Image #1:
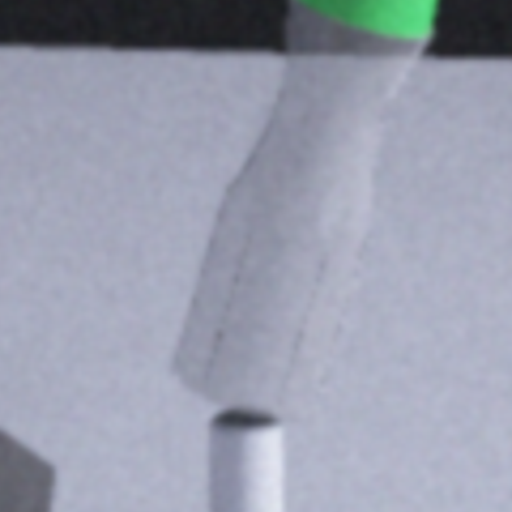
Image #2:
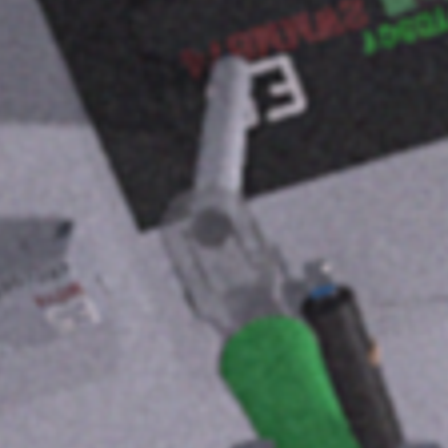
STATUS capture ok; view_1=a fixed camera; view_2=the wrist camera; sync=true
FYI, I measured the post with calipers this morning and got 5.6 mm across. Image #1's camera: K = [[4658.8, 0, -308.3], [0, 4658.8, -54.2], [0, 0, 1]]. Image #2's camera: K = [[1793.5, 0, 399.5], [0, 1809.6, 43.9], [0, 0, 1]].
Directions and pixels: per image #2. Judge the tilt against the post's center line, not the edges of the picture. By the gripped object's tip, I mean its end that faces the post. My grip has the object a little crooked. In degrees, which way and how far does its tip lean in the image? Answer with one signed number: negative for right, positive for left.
16°
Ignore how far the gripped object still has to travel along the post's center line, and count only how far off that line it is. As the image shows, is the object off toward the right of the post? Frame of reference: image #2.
No
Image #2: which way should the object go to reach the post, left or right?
right
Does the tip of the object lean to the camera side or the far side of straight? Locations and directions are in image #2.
It leans to the far side, by 4°.
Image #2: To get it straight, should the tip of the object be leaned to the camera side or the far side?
Lean it 4° to the camera side.
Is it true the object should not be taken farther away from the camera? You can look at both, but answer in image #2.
No
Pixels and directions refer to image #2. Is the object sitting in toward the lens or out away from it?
in
